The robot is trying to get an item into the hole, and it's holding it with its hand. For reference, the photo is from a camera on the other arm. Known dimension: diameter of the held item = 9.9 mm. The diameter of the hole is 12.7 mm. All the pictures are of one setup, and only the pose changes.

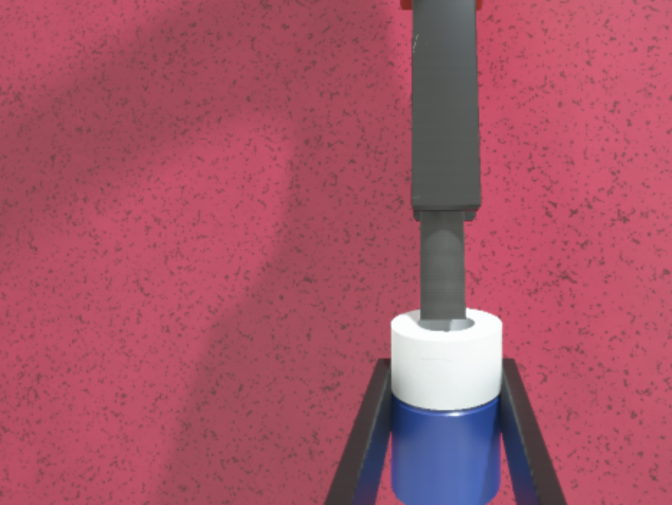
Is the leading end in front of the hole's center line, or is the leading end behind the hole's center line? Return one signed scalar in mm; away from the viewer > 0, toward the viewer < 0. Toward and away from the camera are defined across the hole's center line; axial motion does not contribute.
-2
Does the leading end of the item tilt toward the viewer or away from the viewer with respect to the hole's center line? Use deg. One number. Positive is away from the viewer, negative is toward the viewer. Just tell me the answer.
-16
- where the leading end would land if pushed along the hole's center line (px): (443, 326)

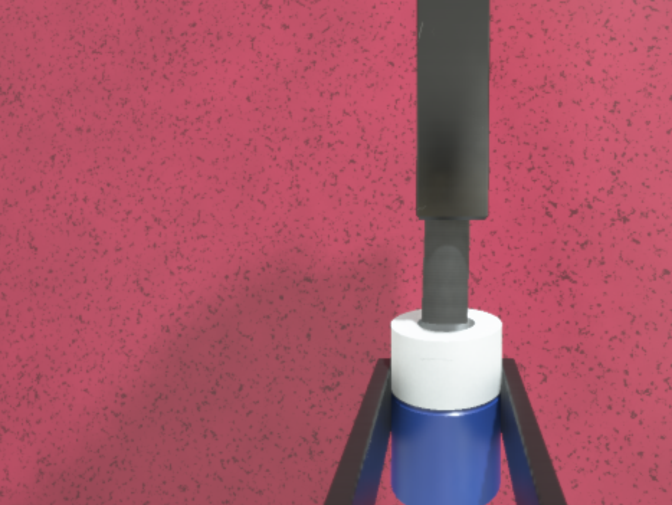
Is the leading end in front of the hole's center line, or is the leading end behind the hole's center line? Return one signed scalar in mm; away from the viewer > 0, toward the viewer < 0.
-3
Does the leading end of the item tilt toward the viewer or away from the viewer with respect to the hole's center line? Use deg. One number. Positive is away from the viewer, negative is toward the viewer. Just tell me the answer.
-11
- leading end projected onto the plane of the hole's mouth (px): (444, 327)

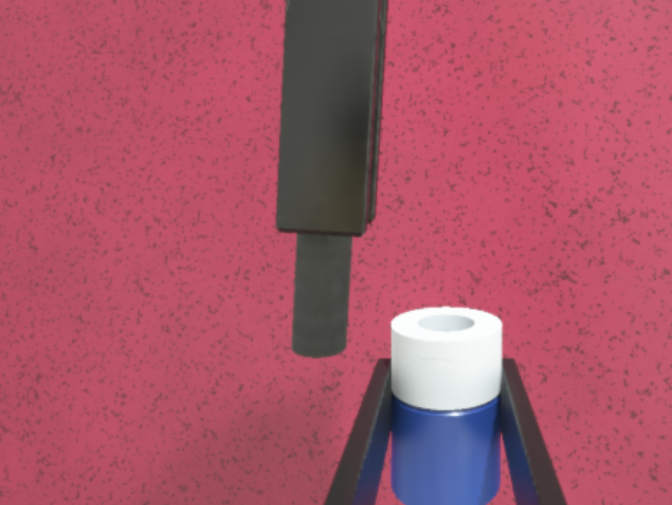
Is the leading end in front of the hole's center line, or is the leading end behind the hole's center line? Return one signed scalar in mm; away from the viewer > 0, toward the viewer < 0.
-15
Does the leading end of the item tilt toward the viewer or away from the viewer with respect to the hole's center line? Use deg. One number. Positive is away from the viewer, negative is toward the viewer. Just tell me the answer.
3
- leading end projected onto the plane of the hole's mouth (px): (319, 352)

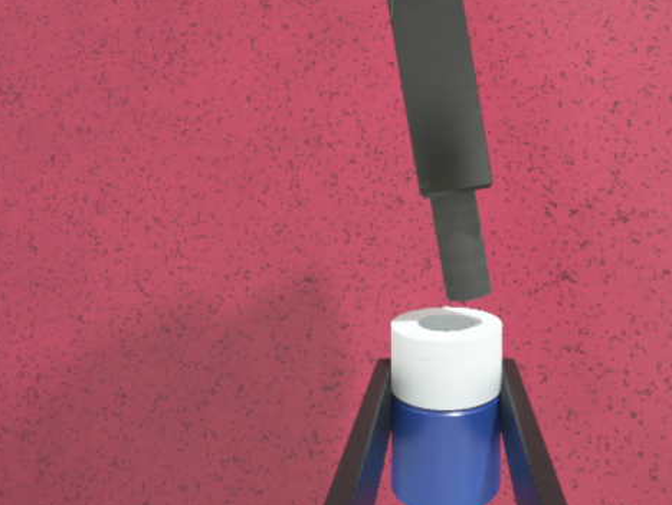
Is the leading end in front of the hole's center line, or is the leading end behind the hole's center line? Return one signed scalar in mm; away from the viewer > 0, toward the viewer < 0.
-2
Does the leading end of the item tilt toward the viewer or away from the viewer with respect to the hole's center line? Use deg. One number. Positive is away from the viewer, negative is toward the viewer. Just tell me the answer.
0
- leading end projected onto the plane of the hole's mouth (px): (468, 325)

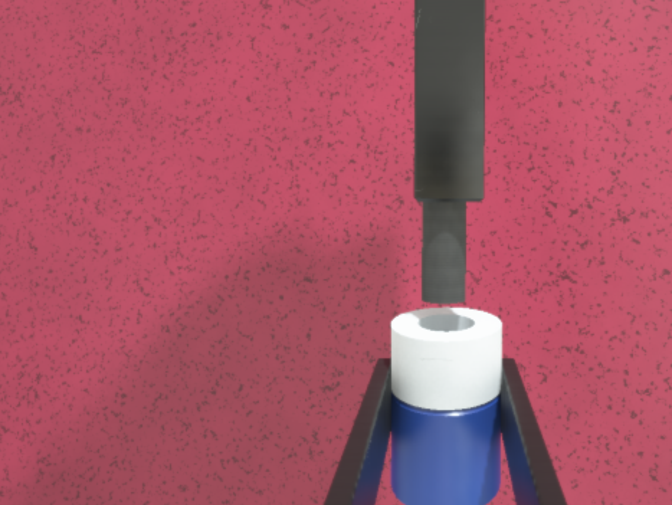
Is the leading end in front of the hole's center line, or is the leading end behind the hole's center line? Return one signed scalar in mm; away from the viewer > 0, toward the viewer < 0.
2
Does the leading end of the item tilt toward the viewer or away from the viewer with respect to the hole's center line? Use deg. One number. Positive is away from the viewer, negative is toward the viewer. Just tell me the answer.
-5
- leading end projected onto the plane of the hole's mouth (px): (443, 319)

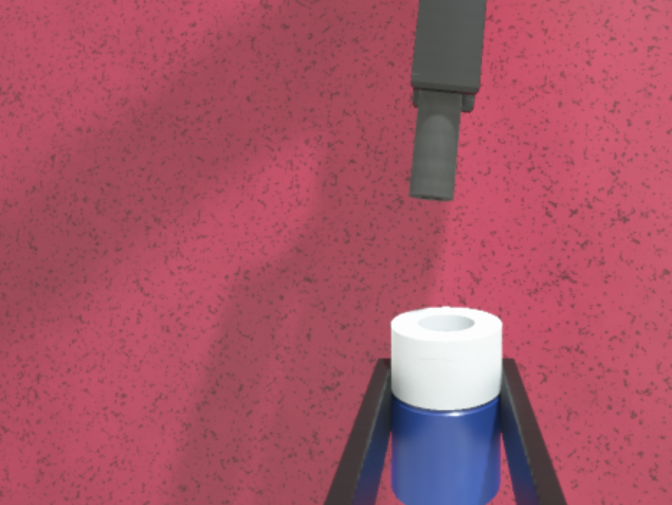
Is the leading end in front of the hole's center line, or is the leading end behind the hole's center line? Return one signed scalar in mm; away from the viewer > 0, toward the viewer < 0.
1
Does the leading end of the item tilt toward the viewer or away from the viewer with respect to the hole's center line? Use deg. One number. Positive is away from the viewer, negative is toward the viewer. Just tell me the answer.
-11
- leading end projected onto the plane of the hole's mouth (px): (430, 320)

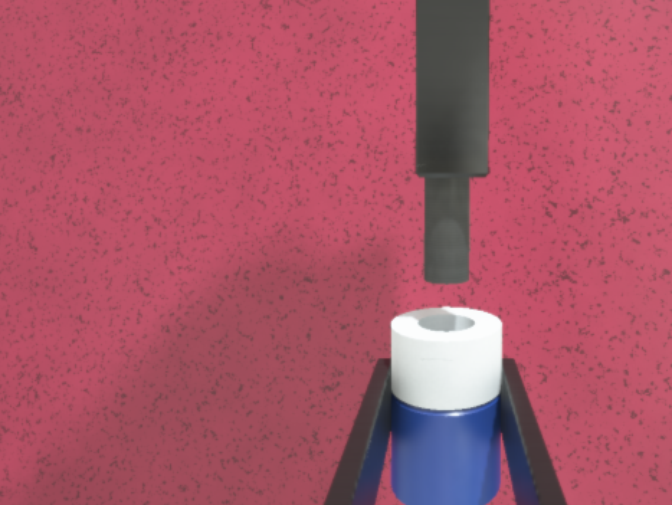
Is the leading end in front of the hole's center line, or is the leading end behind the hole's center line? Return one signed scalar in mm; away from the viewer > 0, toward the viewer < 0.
0
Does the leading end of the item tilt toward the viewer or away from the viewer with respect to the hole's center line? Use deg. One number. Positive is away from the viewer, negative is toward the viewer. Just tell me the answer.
0
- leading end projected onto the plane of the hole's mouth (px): (446, 322)

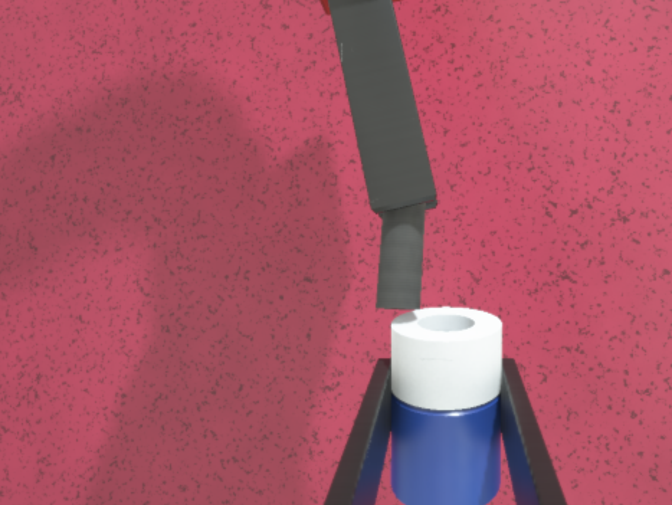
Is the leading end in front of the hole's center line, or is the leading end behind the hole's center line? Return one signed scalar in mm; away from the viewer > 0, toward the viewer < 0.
2
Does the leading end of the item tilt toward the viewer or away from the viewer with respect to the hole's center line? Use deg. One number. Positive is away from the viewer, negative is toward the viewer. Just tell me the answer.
-18
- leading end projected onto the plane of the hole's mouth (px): (397, 320)
